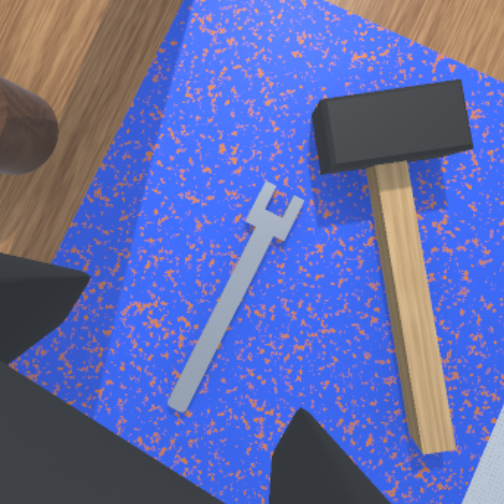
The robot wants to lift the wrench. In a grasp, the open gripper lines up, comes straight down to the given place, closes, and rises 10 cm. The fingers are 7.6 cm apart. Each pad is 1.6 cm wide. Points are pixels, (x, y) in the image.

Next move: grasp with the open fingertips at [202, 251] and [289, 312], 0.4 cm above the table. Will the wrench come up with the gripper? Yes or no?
Yes
